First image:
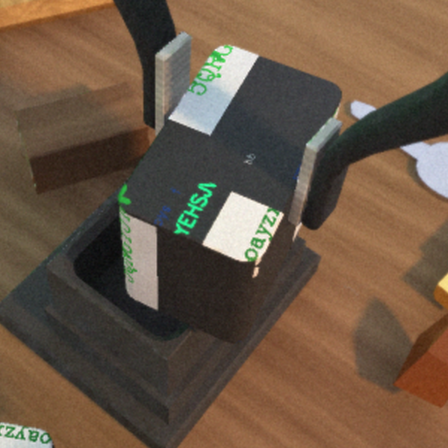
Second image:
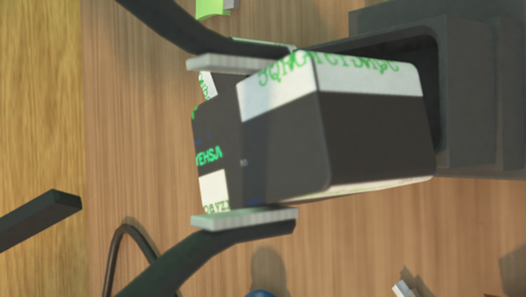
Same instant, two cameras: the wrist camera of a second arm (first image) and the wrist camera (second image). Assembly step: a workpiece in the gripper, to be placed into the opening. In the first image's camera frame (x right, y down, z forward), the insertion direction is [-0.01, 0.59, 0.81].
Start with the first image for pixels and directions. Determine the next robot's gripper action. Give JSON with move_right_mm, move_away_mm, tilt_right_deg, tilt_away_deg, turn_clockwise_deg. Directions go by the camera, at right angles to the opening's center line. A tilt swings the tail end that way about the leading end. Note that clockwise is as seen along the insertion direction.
{"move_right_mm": -10.7, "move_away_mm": 4.2, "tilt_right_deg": 0, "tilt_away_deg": 0, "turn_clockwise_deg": 12}
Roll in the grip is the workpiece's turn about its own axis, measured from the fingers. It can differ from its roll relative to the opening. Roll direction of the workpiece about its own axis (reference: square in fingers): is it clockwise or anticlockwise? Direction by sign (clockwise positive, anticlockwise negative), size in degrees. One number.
-12.0
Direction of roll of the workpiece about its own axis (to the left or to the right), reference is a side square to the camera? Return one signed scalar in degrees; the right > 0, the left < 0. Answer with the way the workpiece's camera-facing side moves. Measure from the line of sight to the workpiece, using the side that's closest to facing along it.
-18.9
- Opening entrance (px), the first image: (180, 229)
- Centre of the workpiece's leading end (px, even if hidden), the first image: (224, 237)
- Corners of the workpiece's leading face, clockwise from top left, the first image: (212, 144), (317, 186), (239, 347), (122, 292)
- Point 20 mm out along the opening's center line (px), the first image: (182, 182)
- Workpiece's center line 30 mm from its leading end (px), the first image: (233, 161)
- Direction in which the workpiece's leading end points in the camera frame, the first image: [-0.01, 0.59, 0.81]
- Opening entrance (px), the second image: (358, 100)
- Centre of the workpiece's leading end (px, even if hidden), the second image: (354, 139)
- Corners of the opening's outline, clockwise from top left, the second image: (298, 58), (433, 30), (436, 154), (301, 153)
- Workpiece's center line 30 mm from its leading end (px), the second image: (269, 142)
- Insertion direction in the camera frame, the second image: [0.78, -0.03, 0.62]
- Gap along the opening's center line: 5.0 mm
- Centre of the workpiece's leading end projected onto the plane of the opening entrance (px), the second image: (366, 139)
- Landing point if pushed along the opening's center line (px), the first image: (223, 247)
